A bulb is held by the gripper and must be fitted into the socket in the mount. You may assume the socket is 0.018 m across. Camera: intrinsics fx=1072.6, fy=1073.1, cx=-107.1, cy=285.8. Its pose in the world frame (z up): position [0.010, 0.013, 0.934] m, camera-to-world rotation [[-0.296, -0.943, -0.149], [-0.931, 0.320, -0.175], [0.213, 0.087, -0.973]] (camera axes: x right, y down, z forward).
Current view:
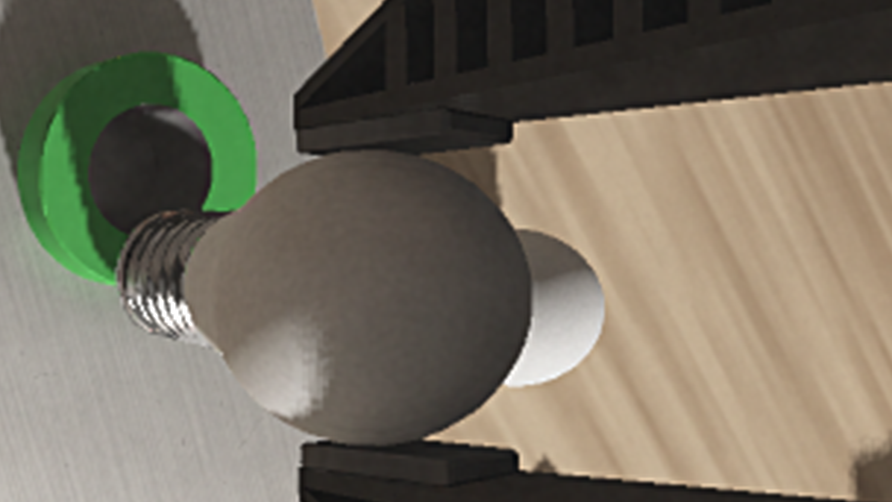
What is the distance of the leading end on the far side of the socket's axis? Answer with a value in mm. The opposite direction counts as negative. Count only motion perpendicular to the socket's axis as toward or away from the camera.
2.2
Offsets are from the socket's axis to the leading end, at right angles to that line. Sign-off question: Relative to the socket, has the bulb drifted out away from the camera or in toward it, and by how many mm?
Out away from the camera, 2.2 mm
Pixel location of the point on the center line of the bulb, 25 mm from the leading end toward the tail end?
[293, 288]
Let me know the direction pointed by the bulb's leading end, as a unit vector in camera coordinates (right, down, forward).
[-0.30, -0.08, 0.95]
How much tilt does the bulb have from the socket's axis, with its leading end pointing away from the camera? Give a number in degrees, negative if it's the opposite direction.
-5
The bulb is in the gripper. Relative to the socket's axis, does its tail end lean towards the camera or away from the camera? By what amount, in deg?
5° away
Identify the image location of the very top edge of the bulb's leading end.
[174, 214]
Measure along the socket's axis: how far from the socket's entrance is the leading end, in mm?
3.1 mm
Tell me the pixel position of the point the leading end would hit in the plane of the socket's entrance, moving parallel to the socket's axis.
[158, 271]
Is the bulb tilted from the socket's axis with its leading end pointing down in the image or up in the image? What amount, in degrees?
1° down
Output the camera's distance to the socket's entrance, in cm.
14.8 cm
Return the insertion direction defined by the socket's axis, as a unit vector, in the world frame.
[0.00, 0.00, -1.00]
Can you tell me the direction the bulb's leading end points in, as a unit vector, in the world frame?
[0.02, 0.08, -1.00]
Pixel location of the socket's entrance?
[151, 171]
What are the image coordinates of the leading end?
[169, 273]
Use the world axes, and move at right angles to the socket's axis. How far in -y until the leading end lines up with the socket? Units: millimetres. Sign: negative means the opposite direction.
2.7
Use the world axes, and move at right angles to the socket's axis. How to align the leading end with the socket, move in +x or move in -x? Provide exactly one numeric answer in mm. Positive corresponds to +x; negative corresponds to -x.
13.1
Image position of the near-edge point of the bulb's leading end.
[117, 270]
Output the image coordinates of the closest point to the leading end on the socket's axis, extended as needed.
[162, 171]
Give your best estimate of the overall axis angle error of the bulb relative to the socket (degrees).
5
